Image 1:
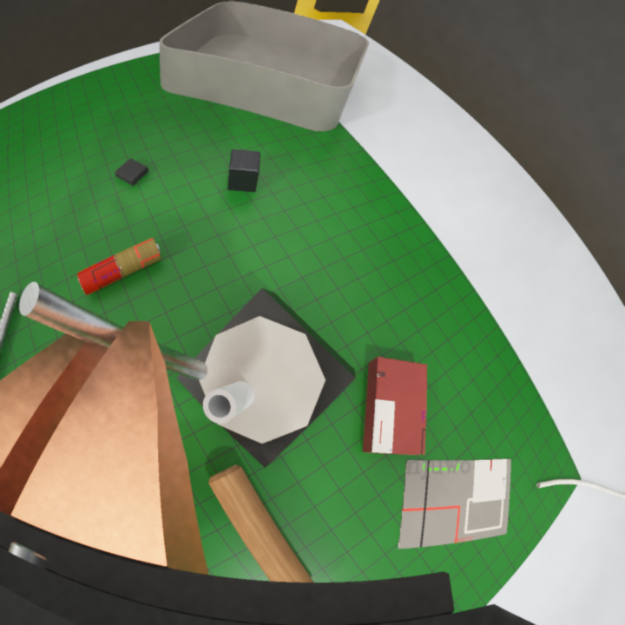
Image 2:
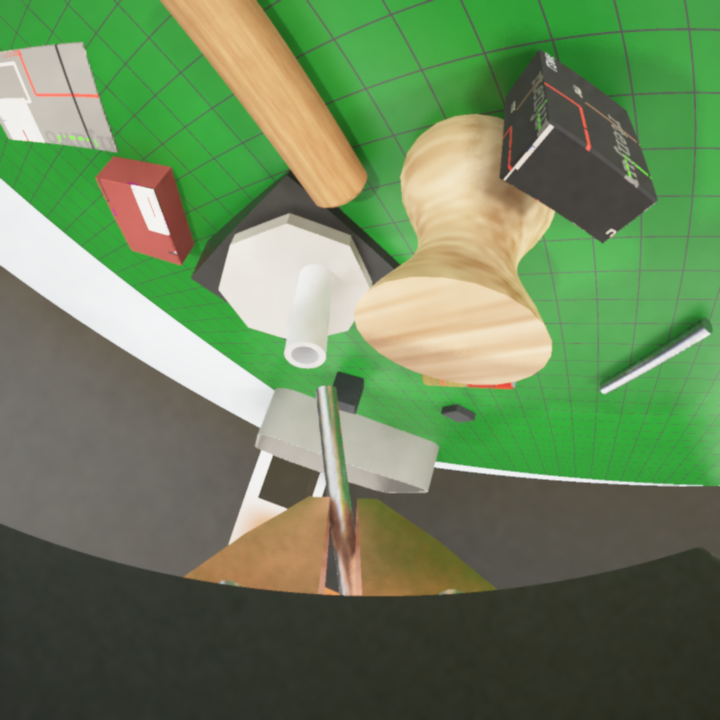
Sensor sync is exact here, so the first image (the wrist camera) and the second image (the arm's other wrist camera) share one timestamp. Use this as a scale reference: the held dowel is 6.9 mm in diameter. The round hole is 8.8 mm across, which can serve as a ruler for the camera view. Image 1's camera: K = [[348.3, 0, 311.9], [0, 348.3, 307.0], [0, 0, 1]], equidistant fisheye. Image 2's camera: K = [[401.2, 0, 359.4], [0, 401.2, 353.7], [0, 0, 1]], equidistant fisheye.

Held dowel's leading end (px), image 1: (199, 370)
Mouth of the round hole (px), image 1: (219, 406)
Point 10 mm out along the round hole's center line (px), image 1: (211, 410)
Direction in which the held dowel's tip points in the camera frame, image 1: [0.18, 0.33, 0.93]
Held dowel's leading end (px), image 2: (325, 389)
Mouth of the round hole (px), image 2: (304, 355)
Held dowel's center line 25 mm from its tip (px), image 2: (334, 463)
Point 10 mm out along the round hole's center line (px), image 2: (301, 381)
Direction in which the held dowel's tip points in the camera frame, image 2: [-0.14, -0.88, 0.45]
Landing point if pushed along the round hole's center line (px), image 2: (326, 381)
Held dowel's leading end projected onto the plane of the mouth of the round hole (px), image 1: (202, 370)

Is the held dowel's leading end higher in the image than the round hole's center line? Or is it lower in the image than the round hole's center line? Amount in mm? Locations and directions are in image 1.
14.7 mm higher

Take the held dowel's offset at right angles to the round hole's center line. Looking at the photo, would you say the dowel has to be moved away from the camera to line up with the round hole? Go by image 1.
No

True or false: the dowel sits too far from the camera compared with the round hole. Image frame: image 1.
True

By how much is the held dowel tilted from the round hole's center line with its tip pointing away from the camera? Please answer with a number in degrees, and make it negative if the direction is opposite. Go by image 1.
-5.4

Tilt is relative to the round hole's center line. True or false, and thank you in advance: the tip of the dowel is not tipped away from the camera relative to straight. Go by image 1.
True

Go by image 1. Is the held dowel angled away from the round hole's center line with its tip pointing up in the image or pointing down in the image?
Down

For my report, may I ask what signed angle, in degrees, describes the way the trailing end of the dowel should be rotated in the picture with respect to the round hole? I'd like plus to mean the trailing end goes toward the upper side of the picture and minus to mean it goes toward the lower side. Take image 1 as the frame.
-14.4°

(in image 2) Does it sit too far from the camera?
Yes.

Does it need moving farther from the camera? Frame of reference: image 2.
No.
